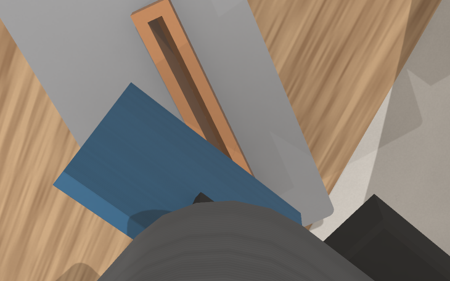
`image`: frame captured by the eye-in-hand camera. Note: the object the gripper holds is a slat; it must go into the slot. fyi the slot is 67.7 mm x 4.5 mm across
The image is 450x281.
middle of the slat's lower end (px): (216, 155)
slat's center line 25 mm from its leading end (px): (209, 191)
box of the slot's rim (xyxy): [147, 15, 255, 212]
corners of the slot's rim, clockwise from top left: (147, 22), (161, 15), (255, 207), (243, 212)
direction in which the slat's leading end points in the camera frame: [0.02, -0.44, 0.90]
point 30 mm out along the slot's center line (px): (208, 158)
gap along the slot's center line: 3.6 mm
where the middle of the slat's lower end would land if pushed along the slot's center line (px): (215, 151)
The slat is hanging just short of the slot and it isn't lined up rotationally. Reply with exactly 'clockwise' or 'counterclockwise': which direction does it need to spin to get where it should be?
clockwise
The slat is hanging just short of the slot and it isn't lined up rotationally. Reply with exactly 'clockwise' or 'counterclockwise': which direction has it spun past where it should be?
counterclockwise
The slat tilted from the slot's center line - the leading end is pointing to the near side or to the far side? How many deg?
near side, 1°
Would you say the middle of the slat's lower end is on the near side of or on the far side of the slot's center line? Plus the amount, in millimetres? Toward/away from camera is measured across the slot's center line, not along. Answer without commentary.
far side, 9.8 mm
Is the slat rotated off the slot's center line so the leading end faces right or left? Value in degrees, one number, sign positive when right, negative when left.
7
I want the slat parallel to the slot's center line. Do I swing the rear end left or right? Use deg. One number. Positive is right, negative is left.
7
